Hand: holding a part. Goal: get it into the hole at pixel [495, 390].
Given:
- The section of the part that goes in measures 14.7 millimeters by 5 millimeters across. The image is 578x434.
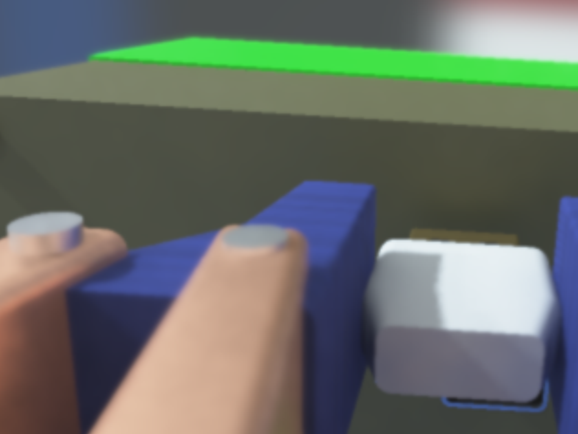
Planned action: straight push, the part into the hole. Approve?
Not yet. Shift the part 4.2 mm right and 26.2 mm to the far side. Then guide it straight in.
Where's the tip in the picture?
(464,247)
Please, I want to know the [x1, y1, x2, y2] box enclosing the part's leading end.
[409, 227, 519, 267]
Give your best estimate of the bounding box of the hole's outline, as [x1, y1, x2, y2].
[445, 371, 545, 408]
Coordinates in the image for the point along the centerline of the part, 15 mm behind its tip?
(461,299)
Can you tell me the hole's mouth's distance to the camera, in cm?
10.5 cm
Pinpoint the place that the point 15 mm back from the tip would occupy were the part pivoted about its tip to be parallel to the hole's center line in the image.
(461,299)
